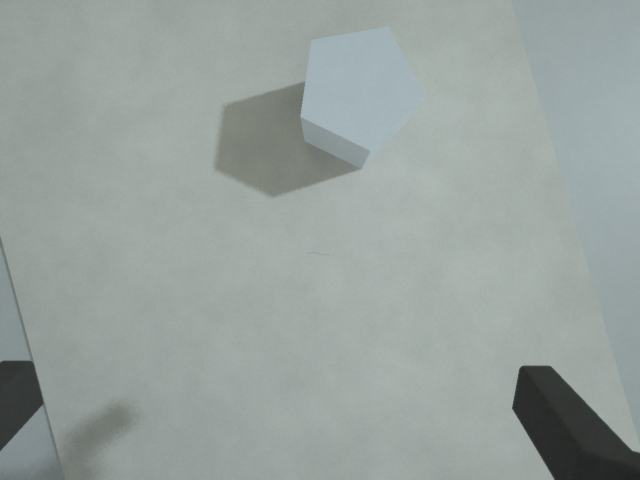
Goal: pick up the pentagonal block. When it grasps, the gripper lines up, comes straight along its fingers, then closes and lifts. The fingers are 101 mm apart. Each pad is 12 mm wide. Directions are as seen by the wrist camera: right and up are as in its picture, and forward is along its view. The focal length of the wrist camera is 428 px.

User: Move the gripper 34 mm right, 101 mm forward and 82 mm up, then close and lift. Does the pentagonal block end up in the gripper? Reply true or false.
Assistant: true

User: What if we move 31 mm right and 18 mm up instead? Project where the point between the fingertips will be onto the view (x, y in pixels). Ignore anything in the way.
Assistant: [420, 301]

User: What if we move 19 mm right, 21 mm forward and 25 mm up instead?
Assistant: [358, 264]

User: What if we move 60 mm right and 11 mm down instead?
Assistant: [559, 440]

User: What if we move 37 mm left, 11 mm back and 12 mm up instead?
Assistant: [73, 343]

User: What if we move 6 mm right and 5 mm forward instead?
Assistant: [303, 378]
